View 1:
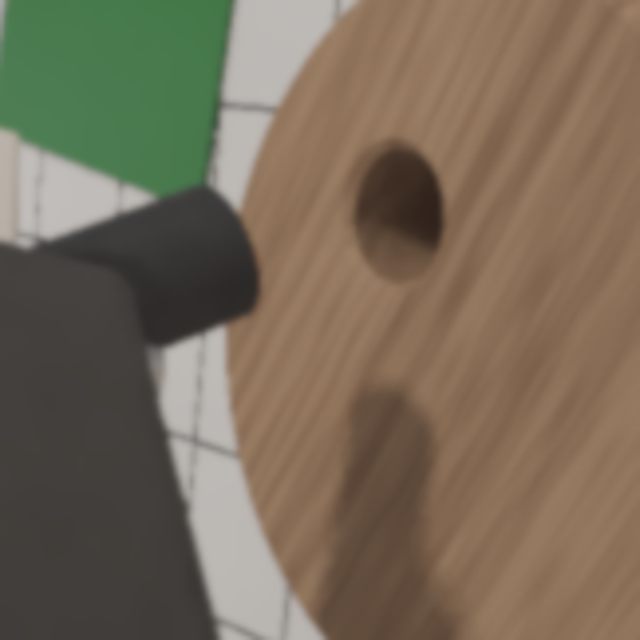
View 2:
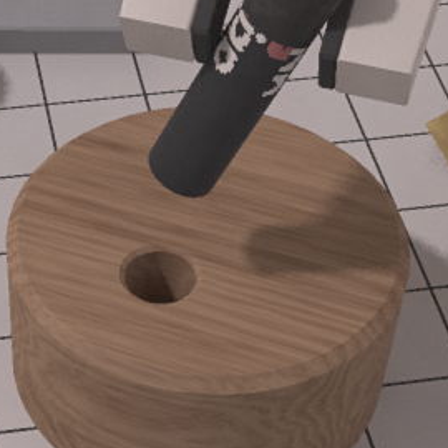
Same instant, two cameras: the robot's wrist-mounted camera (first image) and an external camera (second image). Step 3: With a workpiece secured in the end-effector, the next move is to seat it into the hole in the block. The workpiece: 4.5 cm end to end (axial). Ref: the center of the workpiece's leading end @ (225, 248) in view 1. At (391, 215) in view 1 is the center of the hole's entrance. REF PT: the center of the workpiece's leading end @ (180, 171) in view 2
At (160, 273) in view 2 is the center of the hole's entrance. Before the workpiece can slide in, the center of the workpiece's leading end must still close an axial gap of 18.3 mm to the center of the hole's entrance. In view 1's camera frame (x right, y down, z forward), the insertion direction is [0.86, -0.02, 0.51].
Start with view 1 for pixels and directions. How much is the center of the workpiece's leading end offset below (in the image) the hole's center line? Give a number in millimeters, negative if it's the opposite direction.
+2.8
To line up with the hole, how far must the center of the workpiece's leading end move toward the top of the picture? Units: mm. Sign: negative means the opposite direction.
+2.8
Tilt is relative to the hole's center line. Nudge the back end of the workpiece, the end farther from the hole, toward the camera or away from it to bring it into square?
Toward the camera
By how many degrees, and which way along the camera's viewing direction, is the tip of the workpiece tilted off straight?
9.7° toward the camera
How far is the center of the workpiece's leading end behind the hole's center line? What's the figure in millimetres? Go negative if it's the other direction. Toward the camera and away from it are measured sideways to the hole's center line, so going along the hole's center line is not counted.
-2.2
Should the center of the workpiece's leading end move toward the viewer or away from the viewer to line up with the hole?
away
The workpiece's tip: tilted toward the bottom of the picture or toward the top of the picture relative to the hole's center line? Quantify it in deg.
up, 19.9°
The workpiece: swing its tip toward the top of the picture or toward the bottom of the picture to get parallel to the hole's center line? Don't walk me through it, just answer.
down
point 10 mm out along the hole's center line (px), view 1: (295, 212)
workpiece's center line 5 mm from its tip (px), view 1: (167, 271)
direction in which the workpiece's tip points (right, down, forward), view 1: [0.88, -0.35, 0.32]
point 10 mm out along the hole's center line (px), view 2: (163, 226)
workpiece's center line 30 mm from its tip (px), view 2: (278, 19)
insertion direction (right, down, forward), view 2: [0.00, 0.66, 0.75]
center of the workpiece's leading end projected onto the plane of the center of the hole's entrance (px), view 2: (174, 260)
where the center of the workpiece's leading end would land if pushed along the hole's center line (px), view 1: (408, 251)
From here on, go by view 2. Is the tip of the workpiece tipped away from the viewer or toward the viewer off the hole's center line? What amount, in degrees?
away, 2.4°
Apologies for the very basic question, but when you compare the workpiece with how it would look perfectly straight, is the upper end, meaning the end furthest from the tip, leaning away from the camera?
No
